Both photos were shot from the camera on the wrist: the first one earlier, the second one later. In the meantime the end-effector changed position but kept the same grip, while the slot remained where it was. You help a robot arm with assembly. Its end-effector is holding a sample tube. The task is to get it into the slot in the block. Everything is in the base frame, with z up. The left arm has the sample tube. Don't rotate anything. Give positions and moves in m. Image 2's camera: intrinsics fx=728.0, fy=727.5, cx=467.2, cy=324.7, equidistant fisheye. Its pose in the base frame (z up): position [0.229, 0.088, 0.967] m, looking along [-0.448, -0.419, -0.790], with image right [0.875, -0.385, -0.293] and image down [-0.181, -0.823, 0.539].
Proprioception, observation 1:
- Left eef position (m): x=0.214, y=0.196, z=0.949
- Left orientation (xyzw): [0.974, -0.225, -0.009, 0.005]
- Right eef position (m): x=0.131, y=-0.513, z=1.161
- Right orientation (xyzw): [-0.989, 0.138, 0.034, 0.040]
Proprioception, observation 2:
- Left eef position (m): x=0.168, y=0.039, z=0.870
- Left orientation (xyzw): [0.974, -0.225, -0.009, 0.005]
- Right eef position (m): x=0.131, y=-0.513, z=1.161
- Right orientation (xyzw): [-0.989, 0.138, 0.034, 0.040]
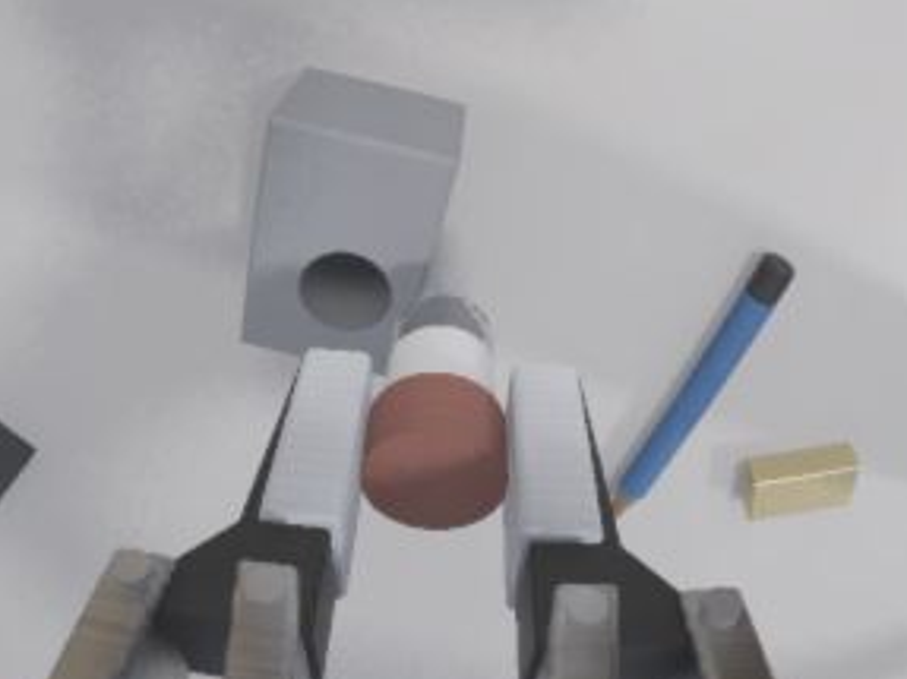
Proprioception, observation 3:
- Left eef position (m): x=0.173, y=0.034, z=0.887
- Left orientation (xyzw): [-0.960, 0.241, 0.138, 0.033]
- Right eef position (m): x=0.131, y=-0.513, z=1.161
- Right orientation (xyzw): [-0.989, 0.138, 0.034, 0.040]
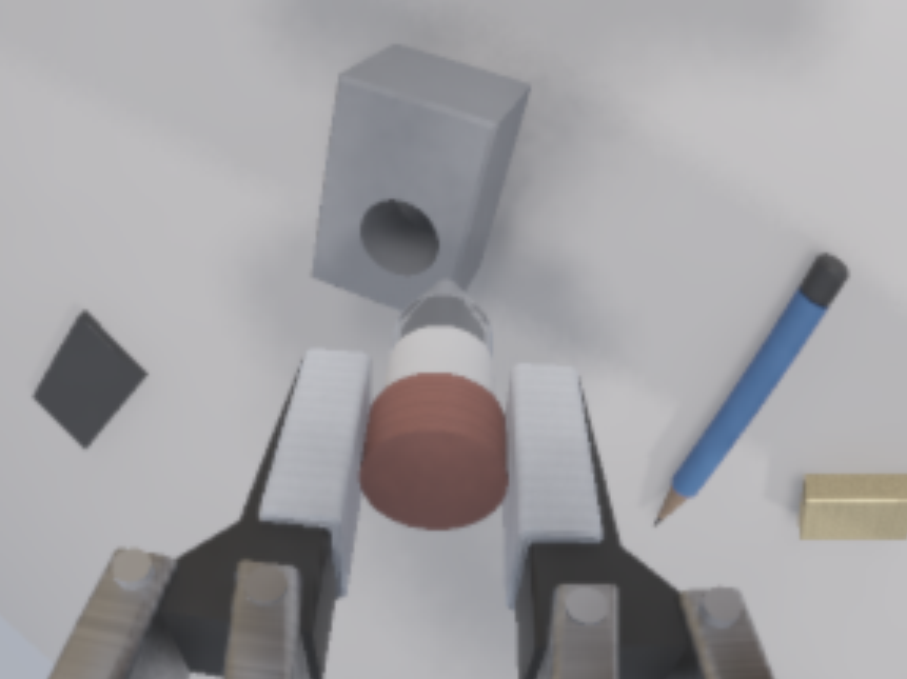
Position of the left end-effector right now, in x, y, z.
x=0.173, y=0.034, z=0.887

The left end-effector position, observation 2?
x=0.168, y=0.039, z=0.870

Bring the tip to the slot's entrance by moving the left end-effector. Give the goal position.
x=0.157, y=0.040, z=0.869
